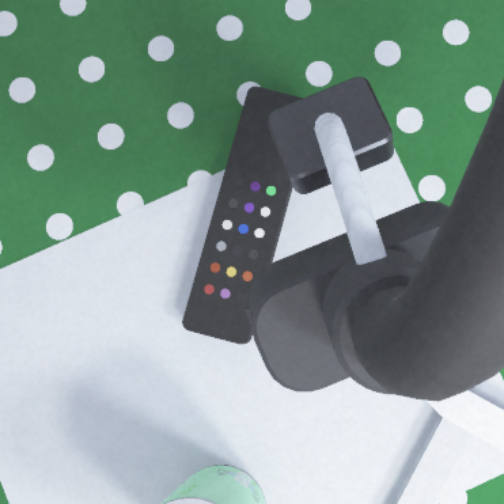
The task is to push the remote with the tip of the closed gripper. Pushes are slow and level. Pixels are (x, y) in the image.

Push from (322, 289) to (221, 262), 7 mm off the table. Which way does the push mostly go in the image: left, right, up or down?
left

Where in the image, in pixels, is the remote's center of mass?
(249, 215)

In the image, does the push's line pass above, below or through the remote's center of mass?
Below it

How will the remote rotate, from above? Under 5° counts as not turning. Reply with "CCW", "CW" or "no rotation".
CW
